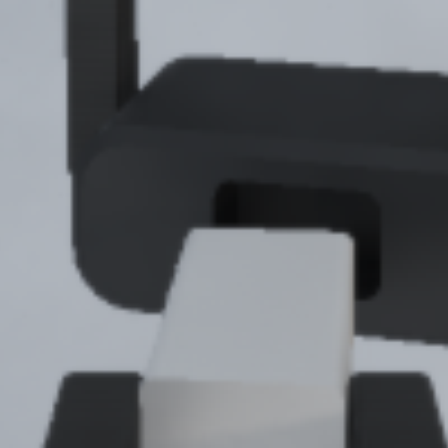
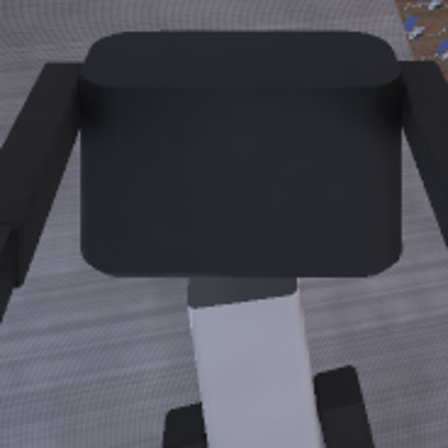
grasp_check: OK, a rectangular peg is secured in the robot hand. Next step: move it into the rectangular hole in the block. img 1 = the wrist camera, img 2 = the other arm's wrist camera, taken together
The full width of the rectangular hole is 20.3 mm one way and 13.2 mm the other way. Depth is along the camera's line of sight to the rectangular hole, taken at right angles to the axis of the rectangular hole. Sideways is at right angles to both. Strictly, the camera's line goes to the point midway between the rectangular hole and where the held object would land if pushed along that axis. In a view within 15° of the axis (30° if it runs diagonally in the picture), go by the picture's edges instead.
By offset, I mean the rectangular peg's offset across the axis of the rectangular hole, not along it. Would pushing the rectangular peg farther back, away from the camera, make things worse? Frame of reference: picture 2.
Yes
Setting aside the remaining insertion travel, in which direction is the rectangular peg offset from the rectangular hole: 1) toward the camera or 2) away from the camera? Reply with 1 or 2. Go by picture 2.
2
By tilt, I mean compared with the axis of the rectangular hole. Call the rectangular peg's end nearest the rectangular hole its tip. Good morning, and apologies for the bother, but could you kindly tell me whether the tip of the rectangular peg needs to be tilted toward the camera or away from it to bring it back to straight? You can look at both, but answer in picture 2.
Away
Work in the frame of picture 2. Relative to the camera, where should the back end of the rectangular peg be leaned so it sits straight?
Toward the camera
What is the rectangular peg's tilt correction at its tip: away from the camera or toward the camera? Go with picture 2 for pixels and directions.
The tip needs 3° away from the camera.
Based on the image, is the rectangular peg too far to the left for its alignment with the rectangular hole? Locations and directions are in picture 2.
Yes
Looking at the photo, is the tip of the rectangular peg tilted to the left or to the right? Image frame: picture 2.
To the left.
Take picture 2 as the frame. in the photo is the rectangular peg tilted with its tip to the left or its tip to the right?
left
